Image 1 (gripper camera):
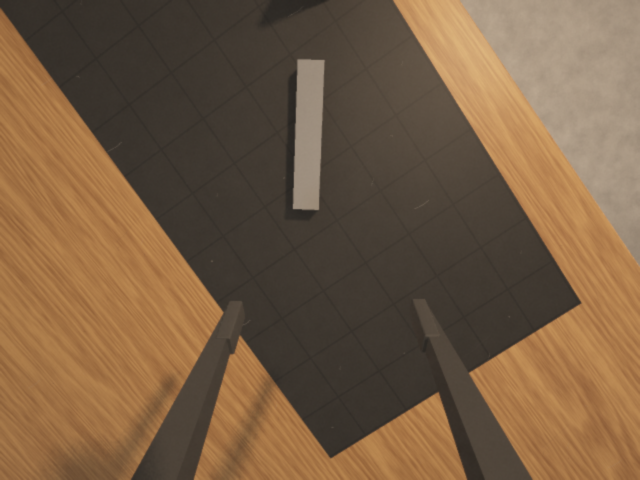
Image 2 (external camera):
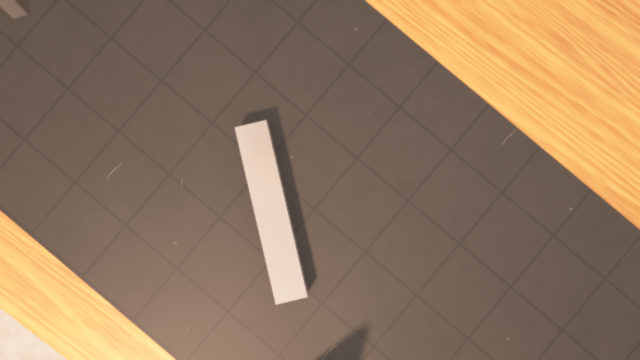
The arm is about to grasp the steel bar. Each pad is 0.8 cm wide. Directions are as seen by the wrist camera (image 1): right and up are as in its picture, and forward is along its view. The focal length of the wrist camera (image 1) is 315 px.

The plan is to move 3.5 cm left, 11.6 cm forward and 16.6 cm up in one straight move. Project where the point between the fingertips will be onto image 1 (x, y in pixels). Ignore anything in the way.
(283, 88)

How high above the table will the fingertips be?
1.4 cm

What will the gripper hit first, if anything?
Nothing

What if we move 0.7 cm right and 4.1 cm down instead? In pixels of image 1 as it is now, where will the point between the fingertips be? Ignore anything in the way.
(341, 389)

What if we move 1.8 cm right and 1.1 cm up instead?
(362, 285)
